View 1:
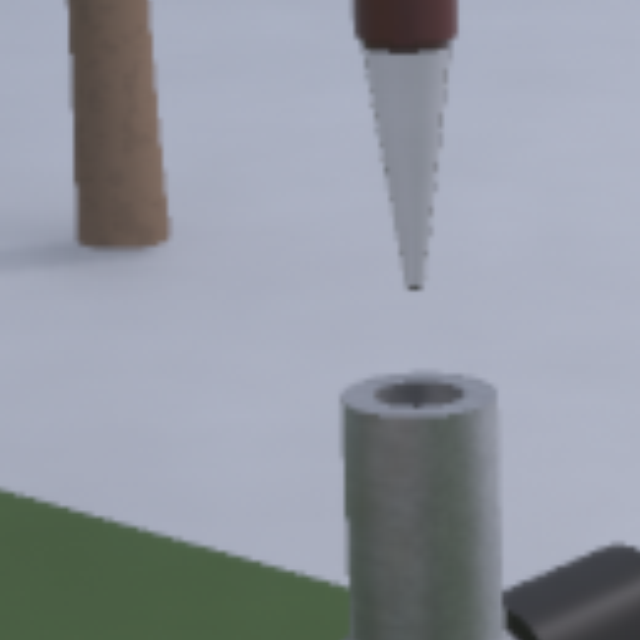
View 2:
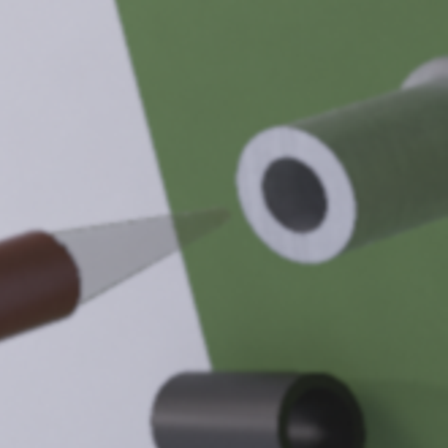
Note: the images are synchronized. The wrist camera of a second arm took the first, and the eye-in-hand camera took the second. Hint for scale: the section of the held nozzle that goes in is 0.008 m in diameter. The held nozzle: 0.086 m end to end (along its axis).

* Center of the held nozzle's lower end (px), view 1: [414, 288]
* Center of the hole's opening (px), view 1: [419, 394]
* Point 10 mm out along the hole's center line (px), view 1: [416, 289]
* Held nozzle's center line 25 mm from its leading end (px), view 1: [405, 14]
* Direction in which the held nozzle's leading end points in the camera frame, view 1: [-0.01, 0.94, 0.34]
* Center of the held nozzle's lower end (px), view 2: [224, 214]
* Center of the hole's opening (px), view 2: [293, 195]
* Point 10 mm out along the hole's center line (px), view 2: [223, 218]
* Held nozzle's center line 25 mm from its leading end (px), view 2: [32, 279]
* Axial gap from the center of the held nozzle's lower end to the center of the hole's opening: 10.3 mm
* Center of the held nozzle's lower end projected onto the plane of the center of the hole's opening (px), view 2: [297, 190]
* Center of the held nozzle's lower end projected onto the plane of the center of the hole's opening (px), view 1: [418, 396]

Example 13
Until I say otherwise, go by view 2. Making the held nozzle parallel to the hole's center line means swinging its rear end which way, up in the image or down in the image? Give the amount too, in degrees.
0°

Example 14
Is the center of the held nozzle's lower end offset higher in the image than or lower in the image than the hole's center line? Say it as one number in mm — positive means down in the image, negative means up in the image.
-0.4

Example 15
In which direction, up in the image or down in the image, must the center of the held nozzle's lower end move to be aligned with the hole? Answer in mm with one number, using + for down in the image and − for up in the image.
0.4
